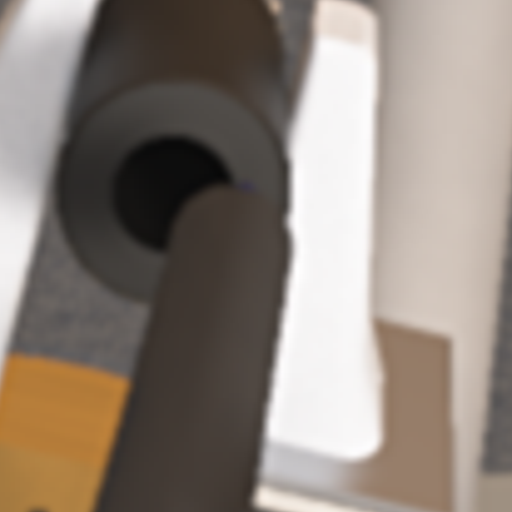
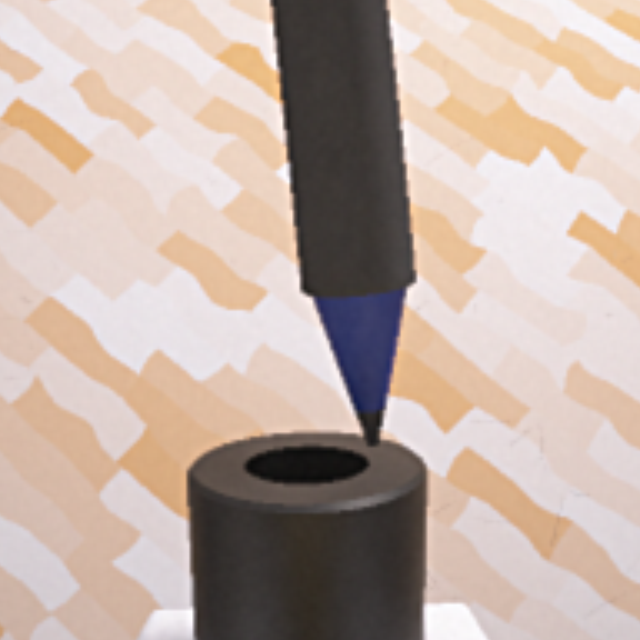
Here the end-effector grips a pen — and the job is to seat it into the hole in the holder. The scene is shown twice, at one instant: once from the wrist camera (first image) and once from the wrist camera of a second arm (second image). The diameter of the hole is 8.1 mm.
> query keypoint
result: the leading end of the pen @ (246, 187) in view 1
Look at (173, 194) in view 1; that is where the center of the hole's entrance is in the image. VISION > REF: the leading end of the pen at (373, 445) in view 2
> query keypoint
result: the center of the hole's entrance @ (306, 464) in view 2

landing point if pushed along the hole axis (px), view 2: (373, 453)
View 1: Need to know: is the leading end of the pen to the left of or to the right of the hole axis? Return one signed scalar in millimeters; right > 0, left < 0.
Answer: 4.7
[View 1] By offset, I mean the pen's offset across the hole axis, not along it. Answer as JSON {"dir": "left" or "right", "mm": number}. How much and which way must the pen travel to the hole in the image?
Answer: {"dir": "left", "mm": 4.7}
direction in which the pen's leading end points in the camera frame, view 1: [0.11, -0.11, 0.99]
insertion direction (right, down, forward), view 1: [0.03, -0.11, 0.99]
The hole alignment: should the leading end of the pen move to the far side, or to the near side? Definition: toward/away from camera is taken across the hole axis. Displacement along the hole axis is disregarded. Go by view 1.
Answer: far side
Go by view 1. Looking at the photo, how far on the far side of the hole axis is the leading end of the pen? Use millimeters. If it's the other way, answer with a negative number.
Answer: -0.9
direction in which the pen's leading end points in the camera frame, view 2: [0.11, 0.99, 0.01]
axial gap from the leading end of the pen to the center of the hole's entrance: 0.6 mm
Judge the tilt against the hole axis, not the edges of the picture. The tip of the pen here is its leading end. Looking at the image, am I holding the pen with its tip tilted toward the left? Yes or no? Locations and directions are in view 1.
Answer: No
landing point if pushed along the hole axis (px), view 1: (246, 184)
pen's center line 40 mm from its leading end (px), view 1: (187, 452)
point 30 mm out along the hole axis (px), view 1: (160, 379)
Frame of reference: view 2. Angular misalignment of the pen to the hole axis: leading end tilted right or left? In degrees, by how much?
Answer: right, 4°
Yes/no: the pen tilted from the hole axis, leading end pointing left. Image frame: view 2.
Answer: no
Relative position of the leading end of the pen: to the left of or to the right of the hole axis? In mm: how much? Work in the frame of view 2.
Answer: right, 4.3 mm
